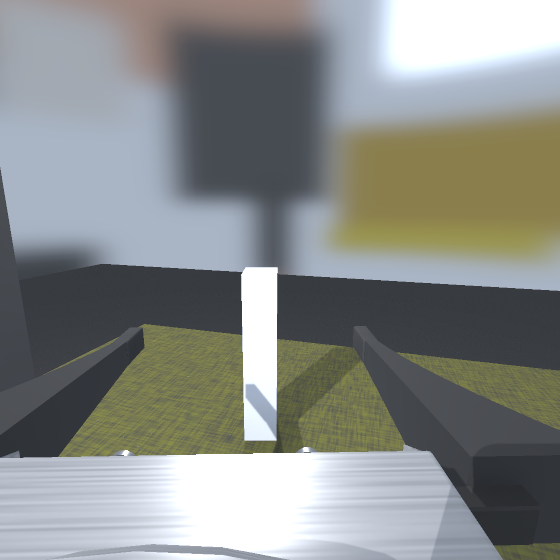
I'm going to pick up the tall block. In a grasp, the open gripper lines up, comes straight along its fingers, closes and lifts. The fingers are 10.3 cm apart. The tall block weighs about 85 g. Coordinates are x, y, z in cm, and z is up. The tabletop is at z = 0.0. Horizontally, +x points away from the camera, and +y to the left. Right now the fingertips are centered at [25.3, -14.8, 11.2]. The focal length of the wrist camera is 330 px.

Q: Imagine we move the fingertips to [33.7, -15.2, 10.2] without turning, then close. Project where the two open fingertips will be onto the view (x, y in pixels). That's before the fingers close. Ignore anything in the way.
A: [196, 306] and [334, 305]

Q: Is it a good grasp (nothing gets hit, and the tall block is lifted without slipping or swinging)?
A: Yes

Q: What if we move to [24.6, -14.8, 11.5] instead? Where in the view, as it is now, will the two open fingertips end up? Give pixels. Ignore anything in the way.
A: [137, 336] and [356, 335]

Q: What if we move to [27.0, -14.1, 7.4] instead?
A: [149, 389] and [331, 387]

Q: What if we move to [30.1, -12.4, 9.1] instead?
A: [140, 339] and [299, 338]

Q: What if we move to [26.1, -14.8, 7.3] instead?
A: [155, 399] and [346, 397]
